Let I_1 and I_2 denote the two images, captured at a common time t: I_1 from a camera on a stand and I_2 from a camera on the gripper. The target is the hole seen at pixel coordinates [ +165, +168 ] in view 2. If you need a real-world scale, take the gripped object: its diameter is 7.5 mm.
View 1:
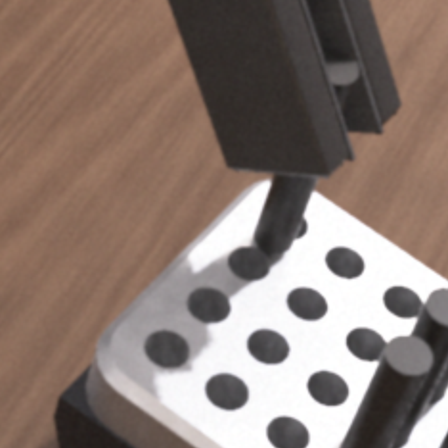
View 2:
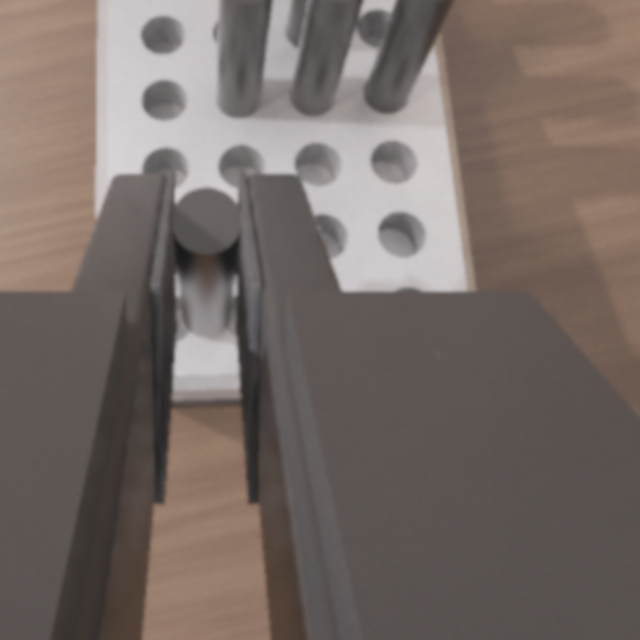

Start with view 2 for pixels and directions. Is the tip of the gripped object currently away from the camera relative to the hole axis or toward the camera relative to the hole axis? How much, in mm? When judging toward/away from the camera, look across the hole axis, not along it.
toward, 24 mm
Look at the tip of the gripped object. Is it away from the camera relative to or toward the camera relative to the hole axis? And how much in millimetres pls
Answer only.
toward, 24 mm
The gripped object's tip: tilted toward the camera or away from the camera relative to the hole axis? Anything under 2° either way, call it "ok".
ok
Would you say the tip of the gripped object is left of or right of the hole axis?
right
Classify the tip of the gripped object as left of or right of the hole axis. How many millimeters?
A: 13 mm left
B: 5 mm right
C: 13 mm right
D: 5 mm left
B
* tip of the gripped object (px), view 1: [273, 237]
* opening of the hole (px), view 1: [402, 302]
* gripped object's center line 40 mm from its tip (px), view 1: [331, 80]
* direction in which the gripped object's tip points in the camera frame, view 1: [-0.26, 0.63, 0.73]
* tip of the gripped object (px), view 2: [206, 313]
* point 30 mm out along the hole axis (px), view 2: [155, 81]
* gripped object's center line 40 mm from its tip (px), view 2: [206, 229]
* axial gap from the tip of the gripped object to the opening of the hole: 2 mm
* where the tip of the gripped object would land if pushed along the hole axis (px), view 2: [206, 315]
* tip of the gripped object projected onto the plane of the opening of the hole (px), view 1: [271, 243]
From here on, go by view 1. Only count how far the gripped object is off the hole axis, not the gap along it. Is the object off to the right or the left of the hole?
It's off to the left.
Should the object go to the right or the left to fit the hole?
It should go to the right.
